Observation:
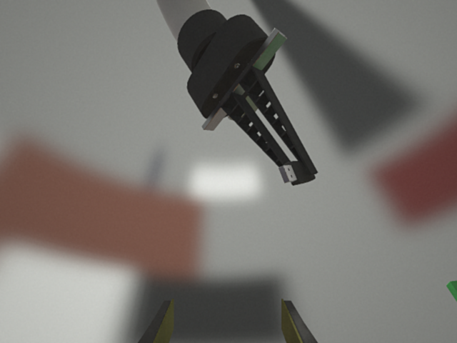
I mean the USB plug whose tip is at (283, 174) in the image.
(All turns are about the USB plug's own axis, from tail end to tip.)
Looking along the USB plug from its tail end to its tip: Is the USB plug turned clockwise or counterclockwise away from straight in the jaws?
counterclockwise
